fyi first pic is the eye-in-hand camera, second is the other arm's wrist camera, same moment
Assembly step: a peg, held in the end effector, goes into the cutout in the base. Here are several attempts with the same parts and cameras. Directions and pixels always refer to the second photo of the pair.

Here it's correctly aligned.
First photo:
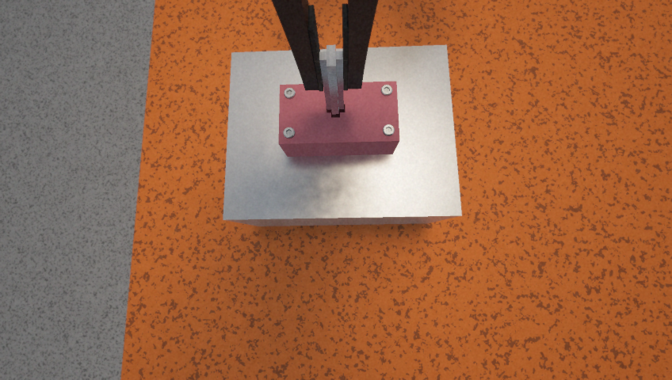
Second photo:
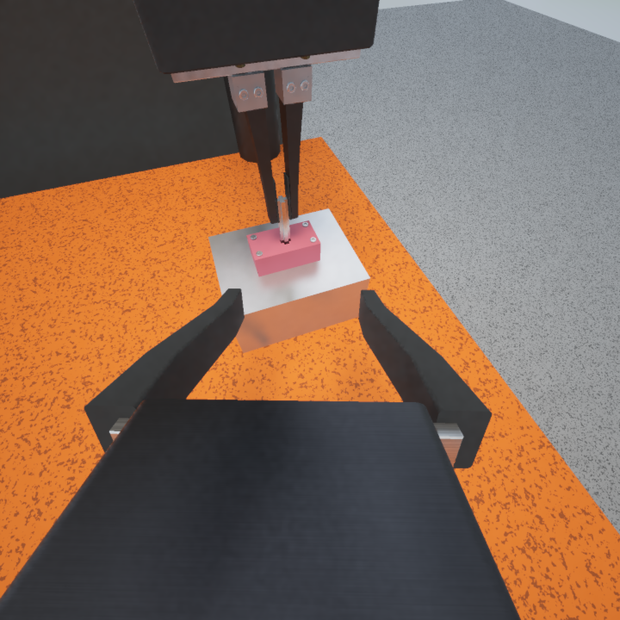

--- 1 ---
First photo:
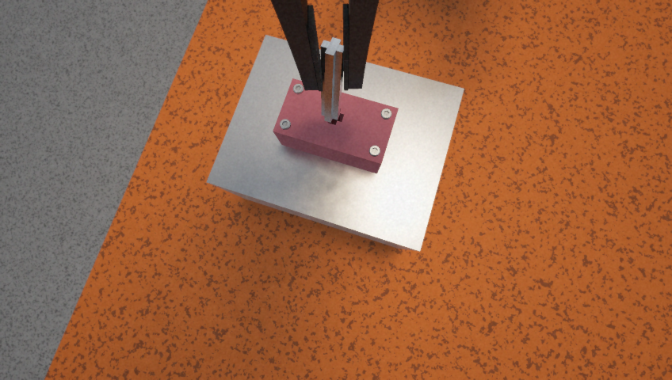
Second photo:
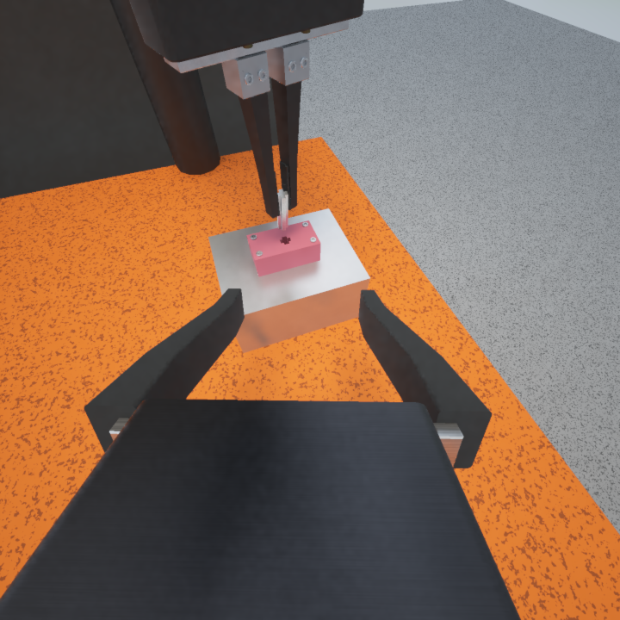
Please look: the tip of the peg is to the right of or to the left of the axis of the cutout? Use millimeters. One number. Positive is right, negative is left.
-1.2

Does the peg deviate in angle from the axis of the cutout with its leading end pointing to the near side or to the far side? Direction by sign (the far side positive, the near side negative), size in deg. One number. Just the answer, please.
13

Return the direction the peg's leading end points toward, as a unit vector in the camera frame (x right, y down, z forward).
[-0.08, 0.35, 0.94]

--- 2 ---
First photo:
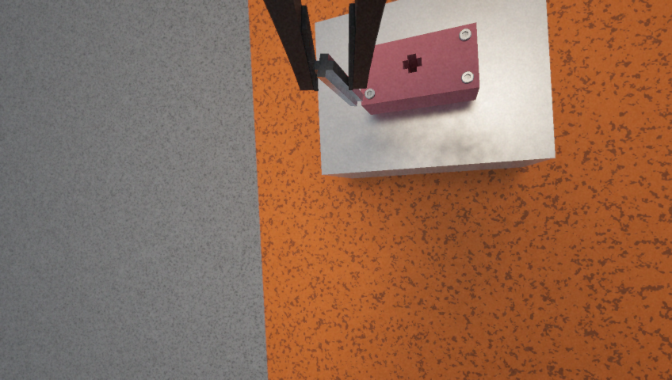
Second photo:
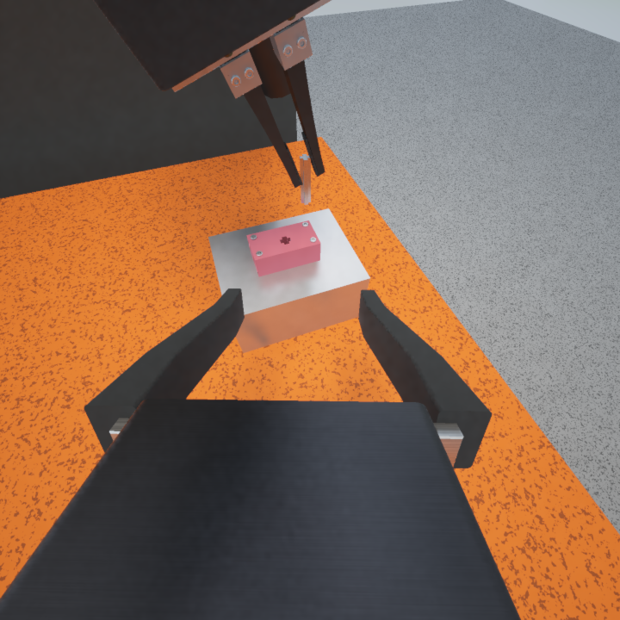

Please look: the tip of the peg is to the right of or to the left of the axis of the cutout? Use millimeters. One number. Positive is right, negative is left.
20.3

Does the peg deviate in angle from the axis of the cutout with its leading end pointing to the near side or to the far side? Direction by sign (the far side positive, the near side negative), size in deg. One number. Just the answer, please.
0

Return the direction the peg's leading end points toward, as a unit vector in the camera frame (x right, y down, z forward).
[0.00, 0.54, 0.84]

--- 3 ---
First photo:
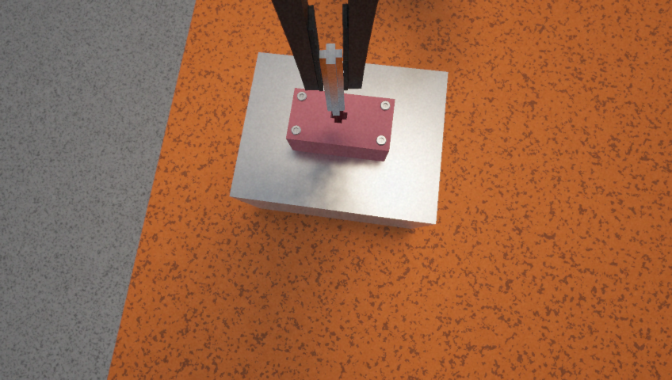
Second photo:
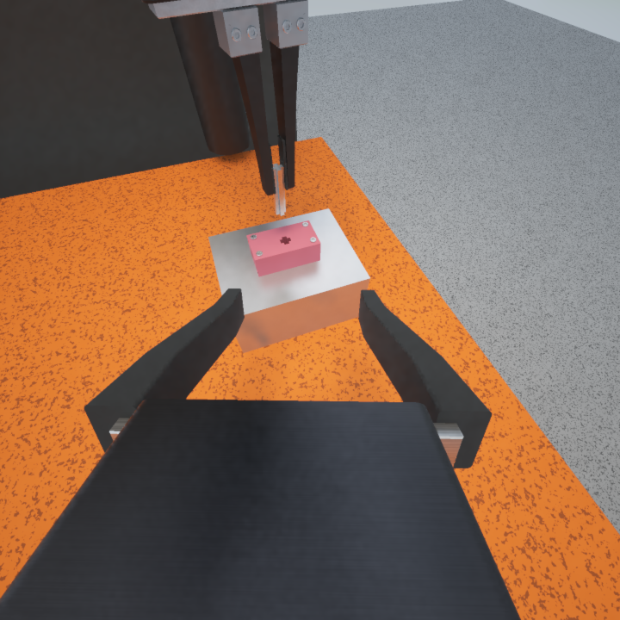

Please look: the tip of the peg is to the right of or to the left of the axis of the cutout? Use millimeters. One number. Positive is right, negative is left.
-1.9

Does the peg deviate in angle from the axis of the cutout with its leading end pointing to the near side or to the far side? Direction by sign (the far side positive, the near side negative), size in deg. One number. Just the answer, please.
2

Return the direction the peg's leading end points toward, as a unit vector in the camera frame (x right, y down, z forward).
[-0.03, 0.52, 0.85]

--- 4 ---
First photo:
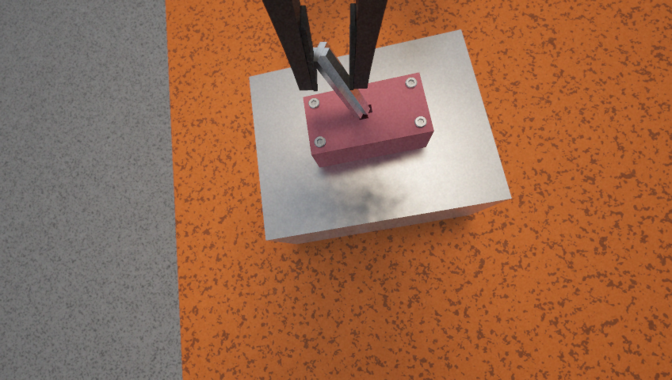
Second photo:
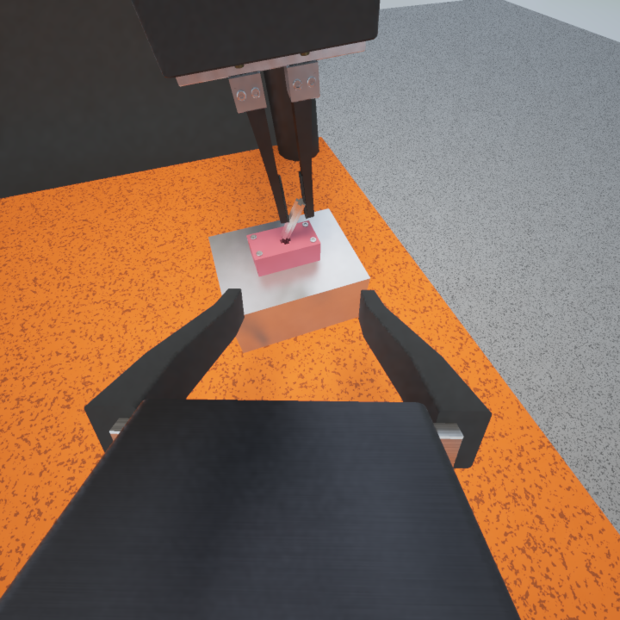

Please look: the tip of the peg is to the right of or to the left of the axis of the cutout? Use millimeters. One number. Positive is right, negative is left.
0.2

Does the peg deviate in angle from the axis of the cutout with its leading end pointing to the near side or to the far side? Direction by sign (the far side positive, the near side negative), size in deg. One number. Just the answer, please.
7

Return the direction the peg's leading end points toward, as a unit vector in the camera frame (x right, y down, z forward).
[-0.37, 0.45, 0.82]
